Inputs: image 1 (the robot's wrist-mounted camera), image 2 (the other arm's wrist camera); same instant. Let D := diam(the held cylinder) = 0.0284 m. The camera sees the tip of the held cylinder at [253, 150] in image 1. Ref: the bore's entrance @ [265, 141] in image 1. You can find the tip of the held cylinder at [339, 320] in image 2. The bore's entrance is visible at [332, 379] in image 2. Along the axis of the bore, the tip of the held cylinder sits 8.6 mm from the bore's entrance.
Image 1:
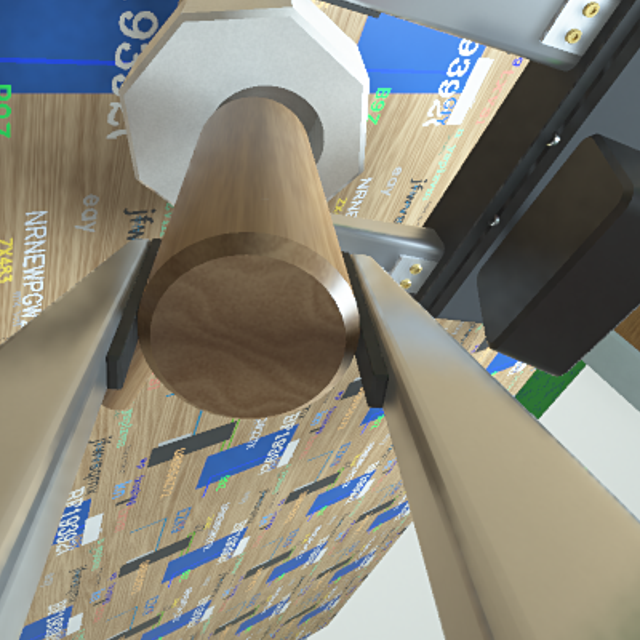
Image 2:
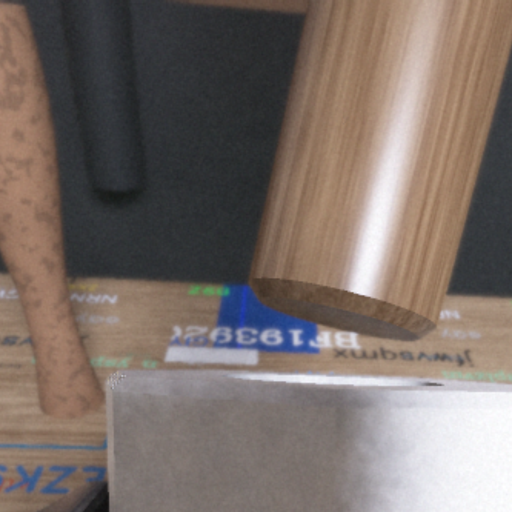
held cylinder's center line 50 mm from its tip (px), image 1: [250, 233]
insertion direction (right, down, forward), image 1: [0.05, -0.56, 0.83]
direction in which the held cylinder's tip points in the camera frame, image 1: [0.03, -0.38, 0.92]
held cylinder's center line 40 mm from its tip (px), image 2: [407, 34]
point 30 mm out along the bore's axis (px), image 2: [342, 156]
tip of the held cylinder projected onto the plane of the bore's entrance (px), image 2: [336, 378]
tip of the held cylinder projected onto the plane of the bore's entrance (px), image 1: [254, 135]

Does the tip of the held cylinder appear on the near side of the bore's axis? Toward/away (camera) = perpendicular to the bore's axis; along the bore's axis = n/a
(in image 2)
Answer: no

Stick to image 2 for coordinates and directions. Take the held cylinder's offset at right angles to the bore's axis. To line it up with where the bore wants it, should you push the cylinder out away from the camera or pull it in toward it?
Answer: Pull in

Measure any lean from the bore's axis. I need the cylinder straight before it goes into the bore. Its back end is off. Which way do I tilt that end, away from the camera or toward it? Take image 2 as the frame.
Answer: Toward the camera.

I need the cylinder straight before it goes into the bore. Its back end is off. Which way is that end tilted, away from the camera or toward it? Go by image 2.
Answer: Away from the camera.

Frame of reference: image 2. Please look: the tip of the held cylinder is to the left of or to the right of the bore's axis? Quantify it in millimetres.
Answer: right, 0.6 mm
